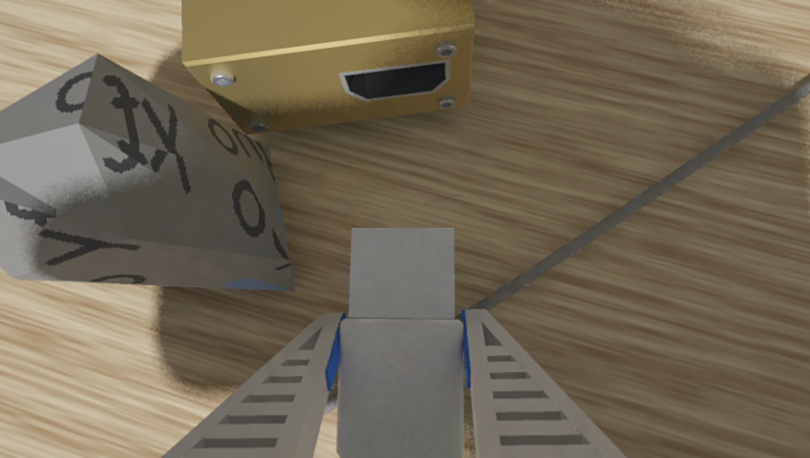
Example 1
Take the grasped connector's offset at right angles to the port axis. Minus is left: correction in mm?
2 mm

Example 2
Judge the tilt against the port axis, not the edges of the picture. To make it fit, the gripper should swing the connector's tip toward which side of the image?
Left

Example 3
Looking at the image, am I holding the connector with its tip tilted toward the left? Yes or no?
No

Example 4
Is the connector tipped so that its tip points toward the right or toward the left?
Its tip points toward the right.

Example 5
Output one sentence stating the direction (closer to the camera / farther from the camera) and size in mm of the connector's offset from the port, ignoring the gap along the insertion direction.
The connector is 4 mm farther from the camera.

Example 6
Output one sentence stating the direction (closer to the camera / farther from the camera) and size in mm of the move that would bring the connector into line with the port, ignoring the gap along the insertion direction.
Move it 4 mm closer to the camera.

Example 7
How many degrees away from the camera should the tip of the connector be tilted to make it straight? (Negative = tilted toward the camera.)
3°
